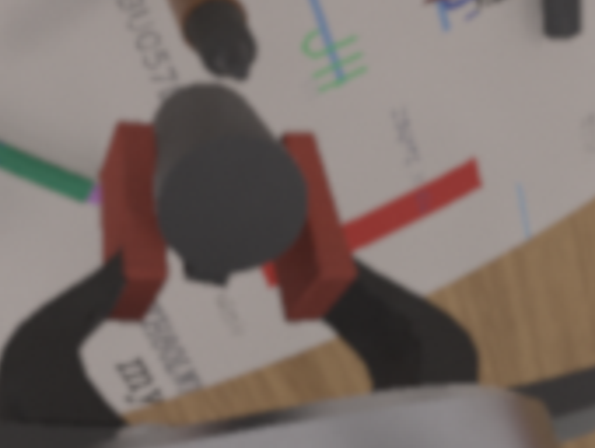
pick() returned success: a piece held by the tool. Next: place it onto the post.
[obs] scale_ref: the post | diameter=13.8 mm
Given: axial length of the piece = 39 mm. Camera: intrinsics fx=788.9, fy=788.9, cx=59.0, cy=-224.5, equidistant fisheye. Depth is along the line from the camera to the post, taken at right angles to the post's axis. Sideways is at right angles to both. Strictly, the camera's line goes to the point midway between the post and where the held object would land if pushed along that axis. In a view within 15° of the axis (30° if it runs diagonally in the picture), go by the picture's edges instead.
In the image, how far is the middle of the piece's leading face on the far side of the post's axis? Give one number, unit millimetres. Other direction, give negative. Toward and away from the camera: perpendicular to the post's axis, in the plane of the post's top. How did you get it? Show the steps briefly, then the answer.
Leading end at (203, 133), post at (240, 73)
Gap along the axis ≈ 26.1 mm
Pushed straight on, it lands at (181, 71)
Its miss has a component of 26.7 px towards the camera
Scale that way ≈ 4.5 px/mm
Offset = 26.7 / 4.5 = 5.9 mm
So: -5.9

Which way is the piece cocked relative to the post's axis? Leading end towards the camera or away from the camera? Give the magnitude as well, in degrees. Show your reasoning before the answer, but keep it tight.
Leading end at (203, 133)
30 mm back along its center line: (225, 186)
If it were straight, that would be at (241, 237)
The difference has a component of 48.4 px towards the camera
At about 6.01 px/mm, that's 48.4 / 6.01 = 8.1 mm
Its back end leans asin(8.1 / 30) = 16° that way, so its leading end points away from the camera
So: 16° away
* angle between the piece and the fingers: 36°
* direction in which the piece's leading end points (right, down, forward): [0.09, 0.22, 0.97]
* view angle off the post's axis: 27°
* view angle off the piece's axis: 14°
